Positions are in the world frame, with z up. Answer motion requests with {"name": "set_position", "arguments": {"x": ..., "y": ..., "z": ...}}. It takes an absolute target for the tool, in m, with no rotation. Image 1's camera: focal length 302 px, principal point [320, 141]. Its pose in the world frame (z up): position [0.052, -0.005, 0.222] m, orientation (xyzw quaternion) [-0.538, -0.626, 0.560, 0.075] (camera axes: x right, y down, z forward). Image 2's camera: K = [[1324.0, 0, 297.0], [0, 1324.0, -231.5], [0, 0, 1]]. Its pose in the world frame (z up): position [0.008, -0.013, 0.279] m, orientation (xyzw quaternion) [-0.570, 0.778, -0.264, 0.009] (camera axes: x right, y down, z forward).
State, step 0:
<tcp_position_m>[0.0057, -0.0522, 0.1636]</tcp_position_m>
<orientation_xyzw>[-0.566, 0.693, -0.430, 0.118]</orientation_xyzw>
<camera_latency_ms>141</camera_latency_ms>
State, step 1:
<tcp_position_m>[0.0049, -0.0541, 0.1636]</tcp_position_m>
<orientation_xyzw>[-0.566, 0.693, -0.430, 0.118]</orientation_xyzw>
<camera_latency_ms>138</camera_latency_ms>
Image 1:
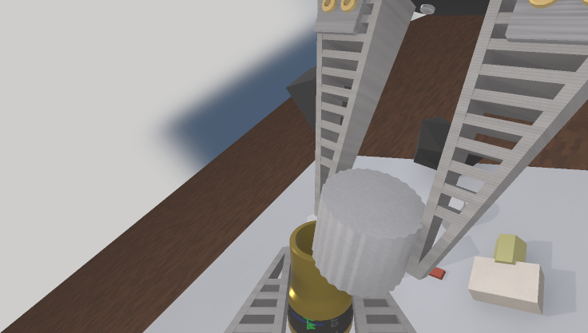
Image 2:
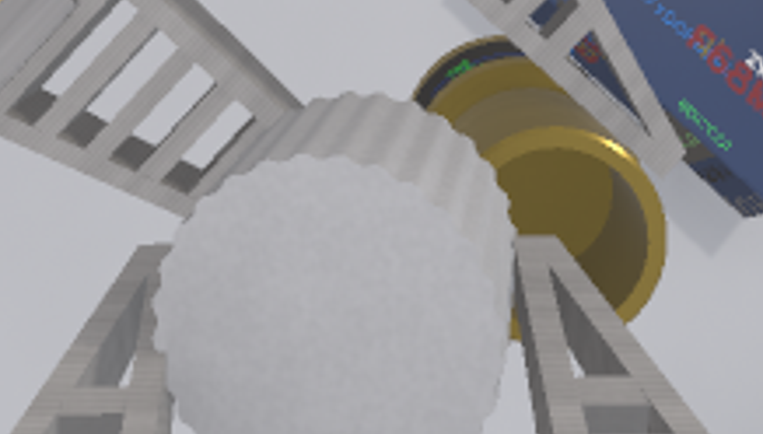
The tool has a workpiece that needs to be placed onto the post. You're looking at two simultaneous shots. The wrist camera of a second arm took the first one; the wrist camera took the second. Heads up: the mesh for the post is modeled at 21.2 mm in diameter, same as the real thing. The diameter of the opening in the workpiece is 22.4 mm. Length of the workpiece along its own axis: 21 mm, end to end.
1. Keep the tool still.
{"name": "set_position", "arguments": {"x": 0.0049, "y": -0.0541, "z": 0.1636}}
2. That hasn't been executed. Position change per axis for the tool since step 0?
[-0.0008, -0.0019, 0.0000]
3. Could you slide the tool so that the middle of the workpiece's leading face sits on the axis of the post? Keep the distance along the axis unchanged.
{"name": "set_position", "arguments": {"x": -0.0033, "y": -0.0698, "z": 0.1685}}
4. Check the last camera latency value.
138 ms
